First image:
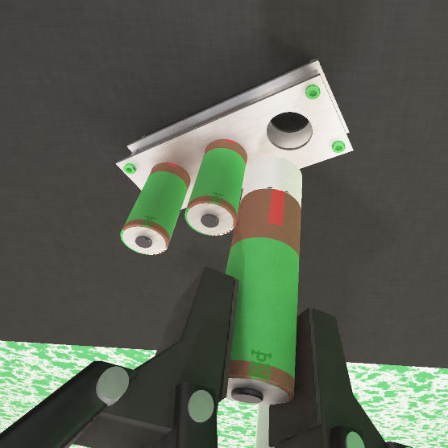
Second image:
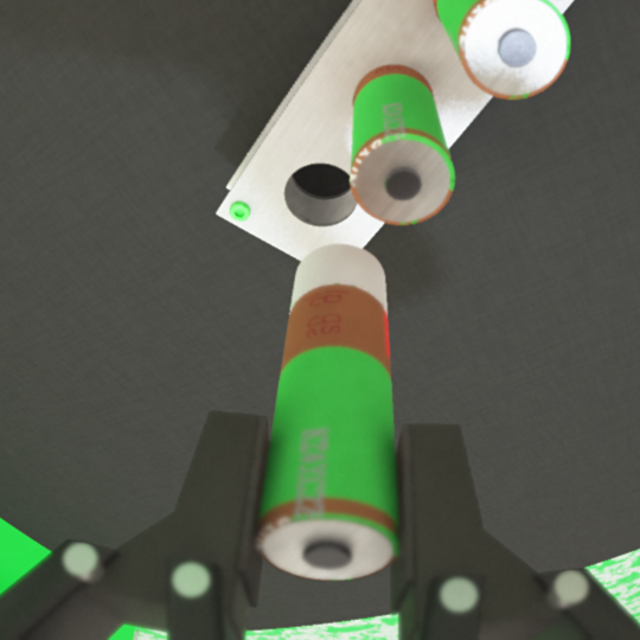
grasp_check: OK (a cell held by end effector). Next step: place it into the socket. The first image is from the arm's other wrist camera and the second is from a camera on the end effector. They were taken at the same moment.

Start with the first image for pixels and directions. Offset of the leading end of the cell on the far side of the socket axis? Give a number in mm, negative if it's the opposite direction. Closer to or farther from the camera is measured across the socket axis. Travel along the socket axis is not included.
-4
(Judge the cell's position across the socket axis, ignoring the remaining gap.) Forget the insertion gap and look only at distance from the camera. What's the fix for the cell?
Move it away from the camera.
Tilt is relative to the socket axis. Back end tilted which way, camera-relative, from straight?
Away from the camera.
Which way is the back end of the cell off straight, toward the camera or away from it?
Away from the camera, by 4°.
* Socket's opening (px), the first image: (289, 131)
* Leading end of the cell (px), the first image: (274, 176)
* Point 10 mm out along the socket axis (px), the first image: (289, 144)
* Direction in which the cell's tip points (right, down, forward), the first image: [0.11, -0.67, 0.73]
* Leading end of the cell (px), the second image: (340, 280)
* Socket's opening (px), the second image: (321, 195)
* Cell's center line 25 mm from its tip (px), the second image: (337, 352)
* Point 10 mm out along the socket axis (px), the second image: (318, 215)
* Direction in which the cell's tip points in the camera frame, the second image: [0.02, -0.48, 0.88]
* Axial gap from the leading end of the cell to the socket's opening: 37 mm
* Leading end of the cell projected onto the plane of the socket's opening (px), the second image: (344, 198)
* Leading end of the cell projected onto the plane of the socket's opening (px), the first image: (277, 124)
